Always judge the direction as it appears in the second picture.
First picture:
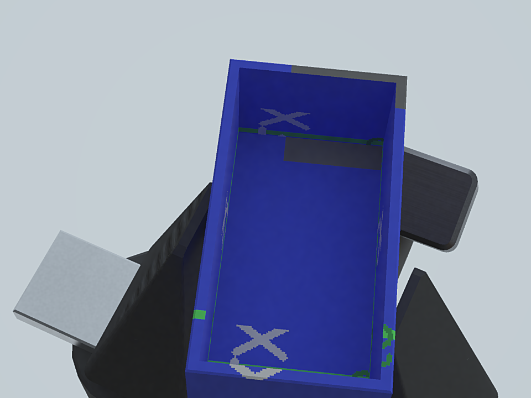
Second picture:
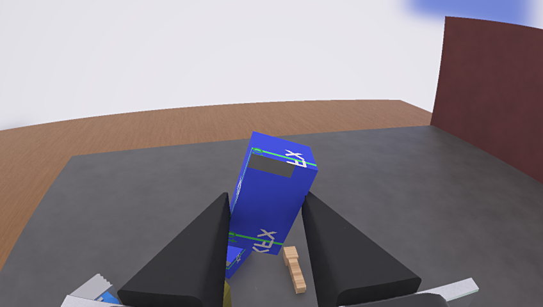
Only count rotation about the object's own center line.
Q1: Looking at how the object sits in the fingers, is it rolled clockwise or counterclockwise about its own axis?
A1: clockwise
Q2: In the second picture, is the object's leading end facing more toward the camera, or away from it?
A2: away
